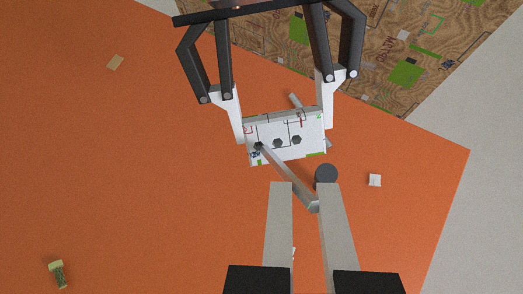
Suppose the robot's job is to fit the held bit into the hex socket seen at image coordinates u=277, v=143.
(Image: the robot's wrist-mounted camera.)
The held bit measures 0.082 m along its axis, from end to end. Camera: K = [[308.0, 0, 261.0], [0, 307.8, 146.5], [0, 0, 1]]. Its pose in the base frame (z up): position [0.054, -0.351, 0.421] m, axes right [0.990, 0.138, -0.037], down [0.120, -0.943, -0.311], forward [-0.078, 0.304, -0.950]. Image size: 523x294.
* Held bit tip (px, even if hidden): [264, 149]
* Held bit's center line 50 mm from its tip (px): [290, 179]
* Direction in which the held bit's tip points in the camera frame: [-0.27, -0.31, 0.91]
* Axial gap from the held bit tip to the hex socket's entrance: 1.1 mm
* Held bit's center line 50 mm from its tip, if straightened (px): [270, 187]
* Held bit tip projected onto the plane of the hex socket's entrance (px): [264, 149]
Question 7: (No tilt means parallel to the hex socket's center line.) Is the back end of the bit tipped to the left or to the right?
right
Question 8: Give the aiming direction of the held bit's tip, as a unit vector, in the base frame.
[-0.37, 0.53, -0.76]
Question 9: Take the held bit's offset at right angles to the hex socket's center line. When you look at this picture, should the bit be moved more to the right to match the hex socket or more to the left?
right
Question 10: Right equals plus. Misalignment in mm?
-9.6 mm
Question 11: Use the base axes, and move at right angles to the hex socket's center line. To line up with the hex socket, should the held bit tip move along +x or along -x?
+x
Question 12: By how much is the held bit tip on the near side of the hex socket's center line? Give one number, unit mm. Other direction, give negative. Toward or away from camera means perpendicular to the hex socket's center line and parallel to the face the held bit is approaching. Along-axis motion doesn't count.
-2.6
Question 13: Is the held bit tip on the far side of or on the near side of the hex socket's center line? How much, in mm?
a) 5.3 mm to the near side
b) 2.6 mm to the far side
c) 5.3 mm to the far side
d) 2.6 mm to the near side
b
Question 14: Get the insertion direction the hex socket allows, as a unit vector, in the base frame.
[-0.17, 0.65, -0.74]
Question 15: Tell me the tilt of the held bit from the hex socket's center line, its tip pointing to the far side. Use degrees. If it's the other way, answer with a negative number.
2.4
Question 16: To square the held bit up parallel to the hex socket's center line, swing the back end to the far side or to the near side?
Far side
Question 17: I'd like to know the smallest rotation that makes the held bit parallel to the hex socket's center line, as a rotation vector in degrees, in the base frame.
[6, -9, -9]
